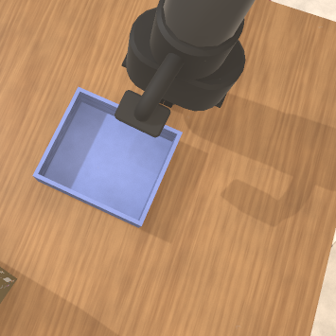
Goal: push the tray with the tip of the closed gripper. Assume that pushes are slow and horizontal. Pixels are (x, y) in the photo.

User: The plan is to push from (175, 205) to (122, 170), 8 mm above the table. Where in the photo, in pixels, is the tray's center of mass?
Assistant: (108, 158)

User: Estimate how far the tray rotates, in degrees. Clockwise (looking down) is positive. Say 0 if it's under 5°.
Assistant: 0
